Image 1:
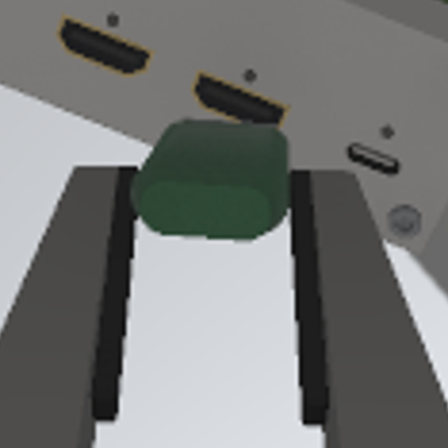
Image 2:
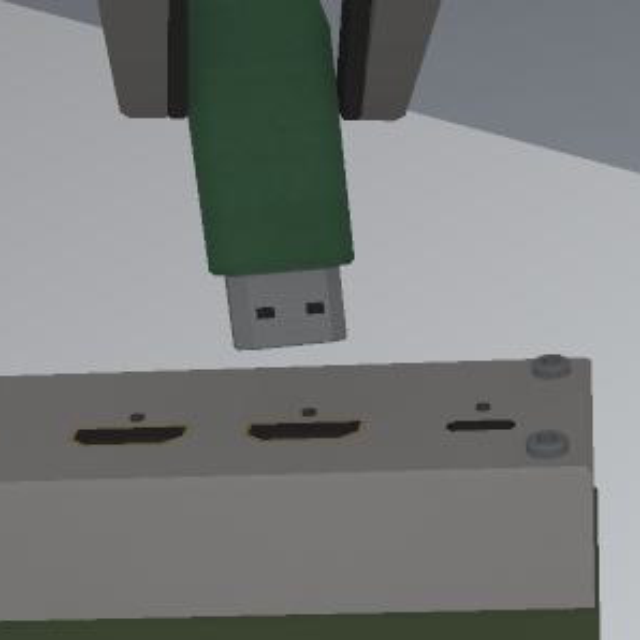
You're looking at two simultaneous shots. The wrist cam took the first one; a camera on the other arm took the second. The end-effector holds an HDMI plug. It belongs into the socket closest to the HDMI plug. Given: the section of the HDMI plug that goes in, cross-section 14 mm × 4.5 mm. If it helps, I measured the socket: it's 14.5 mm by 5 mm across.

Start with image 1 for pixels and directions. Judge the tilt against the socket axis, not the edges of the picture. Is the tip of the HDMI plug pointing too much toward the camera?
No

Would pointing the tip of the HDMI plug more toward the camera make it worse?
No

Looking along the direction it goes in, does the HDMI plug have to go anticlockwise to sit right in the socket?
No

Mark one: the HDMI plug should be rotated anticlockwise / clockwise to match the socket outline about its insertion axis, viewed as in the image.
clockwise

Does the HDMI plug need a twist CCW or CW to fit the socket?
It needs a 19° twist CW.
